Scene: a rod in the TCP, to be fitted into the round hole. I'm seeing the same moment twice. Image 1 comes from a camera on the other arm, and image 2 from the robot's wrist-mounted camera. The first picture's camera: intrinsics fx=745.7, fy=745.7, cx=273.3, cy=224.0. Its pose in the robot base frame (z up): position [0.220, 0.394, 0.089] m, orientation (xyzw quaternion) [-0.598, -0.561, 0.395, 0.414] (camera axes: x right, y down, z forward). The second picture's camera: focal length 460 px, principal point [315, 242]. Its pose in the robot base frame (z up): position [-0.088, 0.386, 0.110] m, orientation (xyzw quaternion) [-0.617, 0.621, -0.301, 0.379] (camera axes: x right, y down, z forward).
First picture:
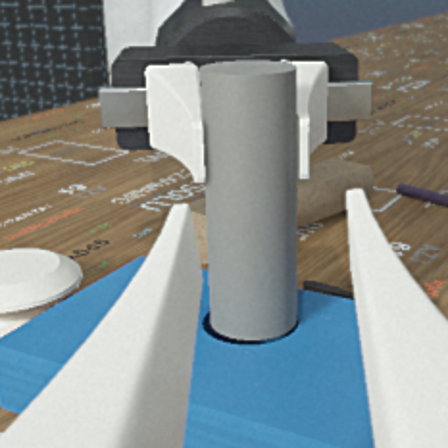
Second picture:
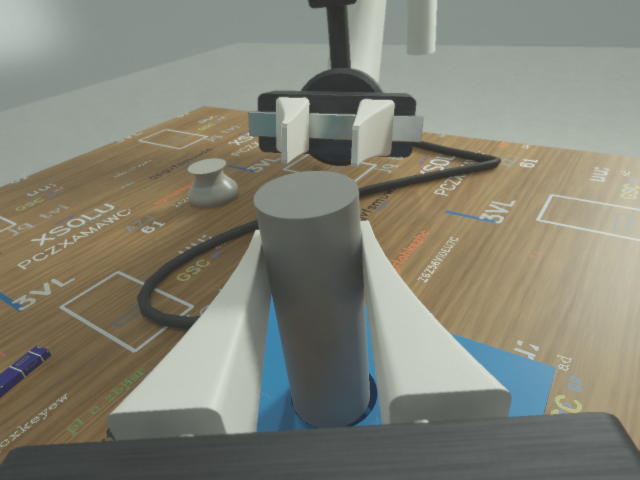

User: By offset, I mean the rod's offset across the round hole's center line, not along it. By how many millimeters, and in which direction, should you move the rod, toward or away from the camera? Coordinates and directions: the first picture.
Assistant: 1.0 mm toward the camera
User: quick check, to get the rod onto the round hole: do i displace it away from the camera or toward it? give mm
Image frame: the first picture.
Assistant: toward the camera, 1.0 mm
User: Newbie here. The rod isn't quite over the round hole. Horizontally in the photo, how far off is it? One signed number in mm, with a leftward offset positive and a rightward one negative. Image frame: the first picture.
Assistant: -0.9 mm
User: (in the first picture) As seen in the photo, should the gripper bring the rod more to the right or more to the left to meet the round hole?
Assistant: It should bring it more to the left.
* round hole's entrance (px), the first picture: [250, 321]
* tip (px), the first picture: [253, 319]
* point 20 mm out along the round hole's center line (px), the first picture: [249, 260]
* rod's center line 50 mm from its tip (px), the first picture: [250, 160]
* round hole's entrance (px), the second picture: [333, 392]
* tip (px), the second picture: [330, 394]
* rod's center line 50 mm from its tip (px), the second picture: [316, 276]
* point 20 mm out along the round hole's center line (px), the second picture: [328, 350]
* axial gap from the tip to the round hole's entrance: 0.1 mm
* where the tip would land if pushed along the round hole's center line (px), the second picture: [330, 394]
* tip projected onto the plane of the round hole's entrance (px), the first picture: [253, 319]
